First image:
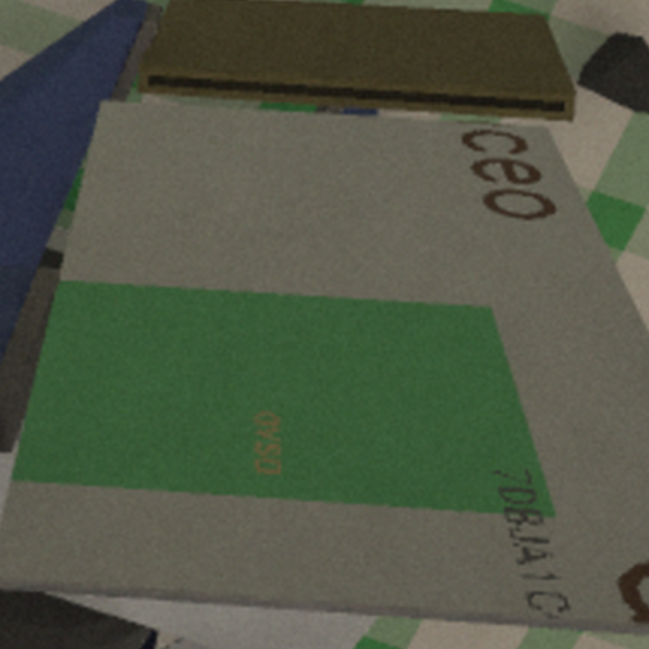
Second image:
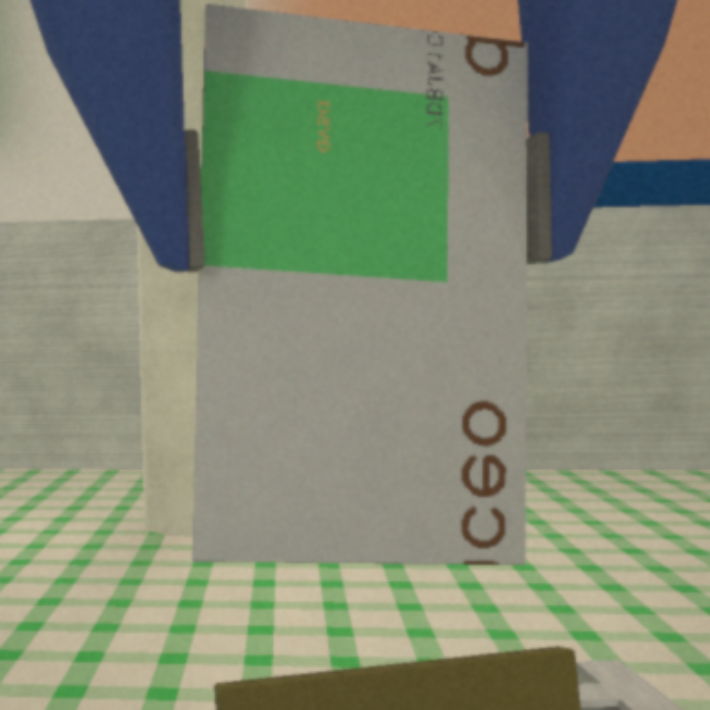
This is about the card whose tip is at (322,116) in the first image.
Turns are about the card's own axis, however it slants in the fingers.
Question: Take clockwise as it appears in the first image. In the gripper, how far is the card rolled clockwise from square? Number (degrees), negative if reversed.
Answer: 1
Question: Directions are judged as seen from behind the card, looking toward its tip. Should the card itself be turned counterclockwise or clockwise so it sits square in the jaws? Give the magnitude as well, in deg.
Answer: Counterclockwise, 1°
